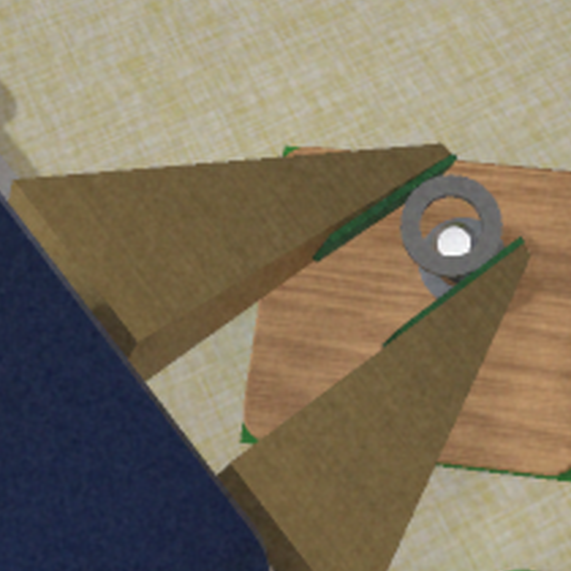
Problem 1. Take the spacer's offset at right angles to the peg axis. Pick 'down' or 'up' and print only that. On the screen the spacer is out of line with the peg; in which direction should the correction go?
down
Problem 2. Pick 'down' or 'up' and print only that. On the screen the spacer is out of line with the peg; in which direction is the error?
up
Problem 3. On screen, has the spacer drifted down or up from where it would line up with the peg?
Up
